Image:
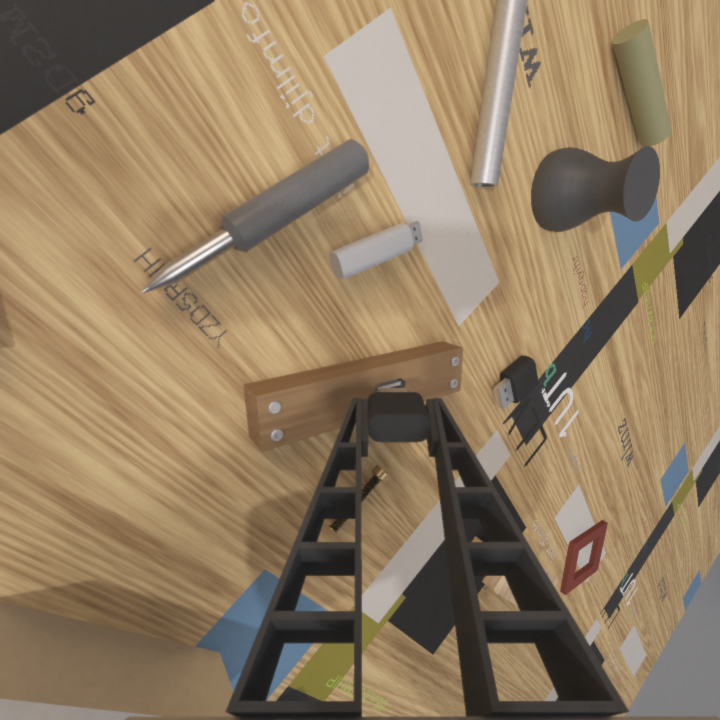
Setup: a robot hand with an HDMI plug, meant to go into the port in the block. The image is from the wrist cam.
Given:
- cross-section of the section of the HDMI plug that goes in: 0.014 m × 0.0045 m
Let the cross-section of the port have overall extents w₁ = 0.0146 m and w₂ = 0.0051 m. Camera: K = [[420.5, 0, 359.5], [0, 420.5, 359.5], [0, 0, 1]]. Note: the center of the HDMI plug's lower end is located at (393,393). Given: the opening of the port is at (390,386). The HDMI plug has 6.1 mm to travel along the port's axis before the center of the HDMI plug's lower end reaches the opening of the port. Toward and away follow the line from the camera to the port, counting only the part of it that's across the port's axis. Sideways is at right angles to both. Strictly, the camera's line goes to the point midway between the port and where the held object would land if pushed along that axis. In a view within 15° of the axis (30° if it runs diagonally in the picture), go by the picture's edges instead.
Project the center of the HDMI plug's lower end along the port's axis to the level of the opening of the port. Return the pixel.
(383,388)

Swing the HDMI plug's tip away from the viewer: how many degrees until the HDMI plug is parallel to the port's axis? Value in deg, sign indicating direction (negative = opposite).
-27

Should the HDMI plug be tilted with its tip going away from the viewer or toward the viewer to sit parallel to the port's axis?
toward

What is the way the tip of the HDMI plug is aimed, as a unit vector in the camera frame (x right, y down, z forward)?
[0.00, -0.35, 0.94]

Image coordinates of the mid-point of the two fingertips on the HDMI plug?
(396,407)

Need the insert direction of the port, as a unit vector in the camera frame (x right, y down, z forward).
[-0.55, -0.25, 0.80]

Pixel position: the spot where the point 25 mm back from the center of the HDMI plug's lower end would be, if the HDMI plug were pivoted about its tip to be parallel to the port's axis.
(439,416)

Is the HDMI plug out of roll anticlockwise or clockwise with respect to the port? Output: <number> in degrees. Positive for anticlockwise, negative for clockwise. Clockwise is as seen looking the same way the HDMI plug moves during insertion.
0

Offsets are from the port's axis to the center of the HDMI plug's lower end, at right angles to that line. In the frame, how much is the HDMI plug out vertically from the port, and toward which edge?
2 mm, toward the bottom edge

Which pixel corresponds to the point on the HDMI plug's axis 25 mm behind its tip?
(399,426)

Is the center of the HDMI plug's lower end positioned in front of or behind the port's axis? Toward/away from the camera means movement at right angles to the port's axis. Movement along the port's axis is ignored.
in front

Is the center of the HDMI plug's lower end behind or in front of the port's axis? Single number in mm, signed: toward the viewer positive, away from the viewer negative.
+3

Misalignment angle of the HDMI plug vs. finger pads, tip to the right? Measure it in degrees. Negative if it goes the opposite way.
0

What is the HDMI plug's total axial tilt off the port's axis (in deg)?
33 degrees
